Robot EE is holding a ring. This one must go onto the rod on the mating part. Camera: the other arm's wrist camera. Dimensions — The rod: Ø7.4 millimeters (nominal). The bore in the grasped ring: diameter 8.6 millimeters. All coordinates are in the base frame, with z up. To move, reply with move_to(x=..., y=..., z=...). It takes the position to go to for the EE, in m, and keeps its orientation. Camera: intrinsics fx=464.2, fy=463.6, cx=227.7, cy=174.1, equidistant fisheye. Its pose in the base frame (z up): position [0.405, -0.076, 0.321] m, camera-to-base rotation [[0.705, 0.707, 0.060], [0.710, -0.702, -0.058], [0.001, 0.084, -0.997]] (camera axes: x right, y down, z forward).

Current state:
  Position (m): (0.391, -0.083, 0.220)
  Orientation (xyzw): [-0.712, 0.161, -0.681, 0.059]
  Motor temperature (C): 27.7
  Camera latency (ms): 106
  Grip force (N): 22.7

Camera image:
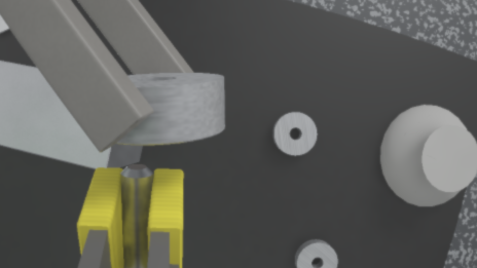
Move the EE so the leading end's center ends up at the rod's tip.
move_to(x=0.393, y=-0.093, z=0.217)
